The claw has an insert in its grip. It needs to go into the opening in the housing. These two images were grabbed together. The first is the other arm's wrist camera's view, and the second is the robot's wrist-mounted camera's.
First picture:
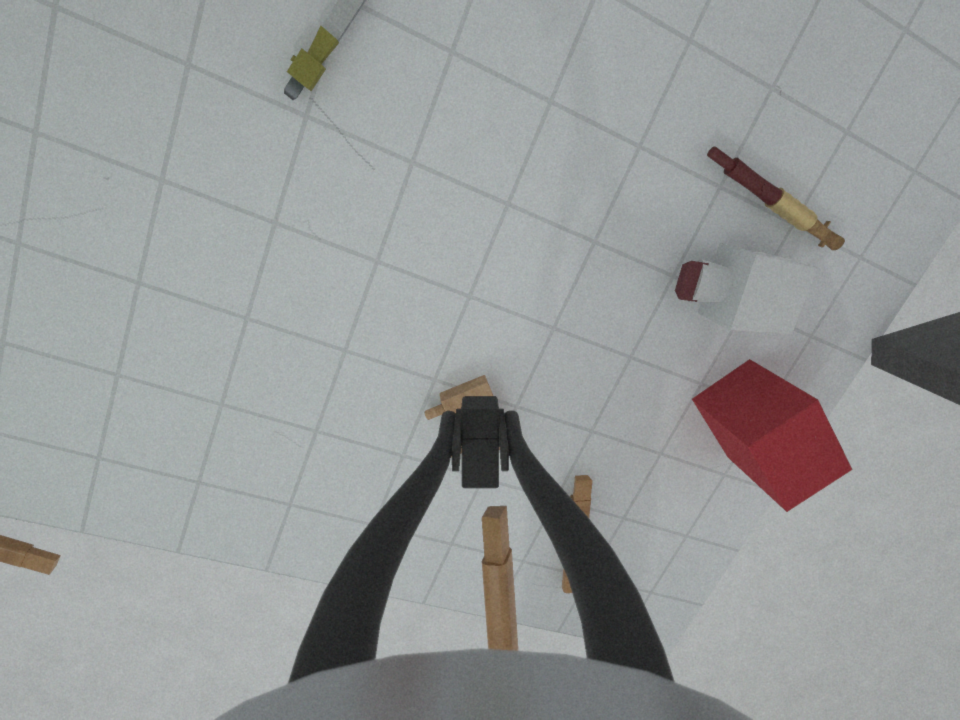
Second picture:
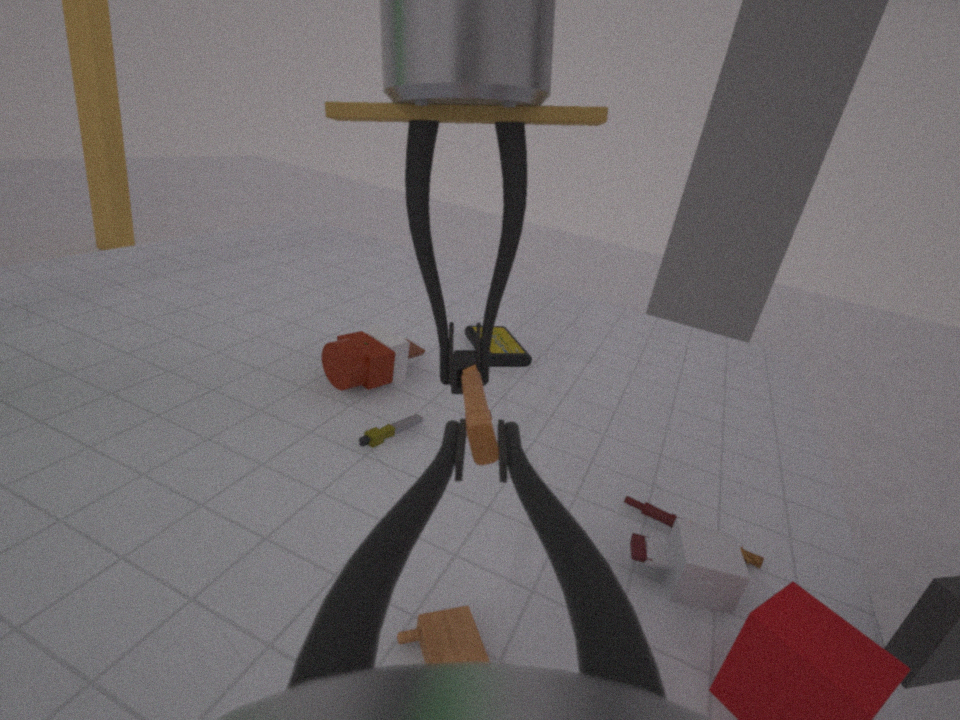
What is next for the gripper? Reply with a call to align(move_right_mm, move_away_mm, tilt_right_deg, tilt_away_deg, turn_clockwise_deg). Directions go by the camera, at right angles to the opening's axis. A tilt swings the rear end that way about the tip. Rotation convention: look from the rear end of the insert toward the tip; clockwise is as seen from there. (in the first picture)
align(-4.1, 3.5, -4, 3, 14)
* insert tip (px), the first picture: [493, 511]
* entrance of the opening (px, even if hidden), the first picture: [480, 478]
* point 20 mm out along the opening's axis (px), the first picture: [480, 538]
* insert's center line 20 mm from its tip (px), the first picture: [498, 573]
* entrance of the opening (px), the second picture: [463, 378]
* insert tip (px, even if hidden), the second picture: [471, 377]
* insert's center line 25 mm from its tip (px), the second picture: [474, 391]
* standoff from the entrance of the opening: 9 mm
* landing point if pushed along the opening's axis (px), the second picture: [472, 371]
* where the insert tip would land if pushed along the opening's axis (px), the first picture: [493, 482]
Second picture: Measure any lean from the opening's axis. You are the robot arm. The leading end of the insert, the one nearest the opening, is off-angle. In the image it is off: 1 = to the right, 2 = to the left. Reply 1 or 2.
2
